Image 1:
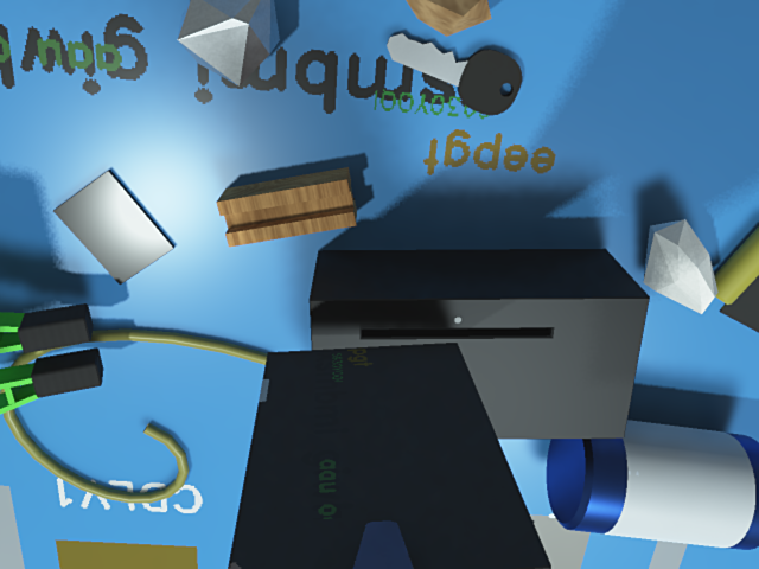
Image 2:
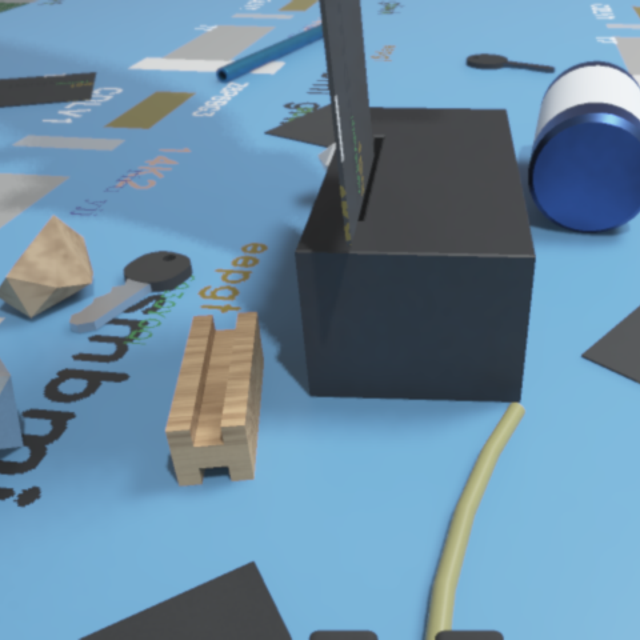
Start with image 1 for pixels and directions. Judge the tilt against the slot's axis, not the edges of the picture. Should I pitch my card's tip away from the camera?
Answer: No.
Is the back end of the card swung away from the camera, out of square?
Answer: No
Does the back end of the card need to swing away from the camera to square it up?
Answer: Yes
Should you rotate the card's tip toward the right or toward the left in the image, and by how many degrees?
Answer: Toward the right, 3.7°
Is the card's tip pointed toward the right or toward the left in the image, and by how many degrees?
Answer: Toward the left, 3.7°
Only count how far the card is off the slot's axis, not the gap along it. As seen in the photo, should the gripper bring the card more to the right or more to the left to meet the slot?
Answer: It should bring it more to the right.
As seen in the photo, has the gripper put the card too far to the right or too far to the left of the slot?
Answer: It has put it too far to the left.
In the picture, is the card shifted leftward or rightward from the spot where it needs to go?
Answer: It's shifted leftward.
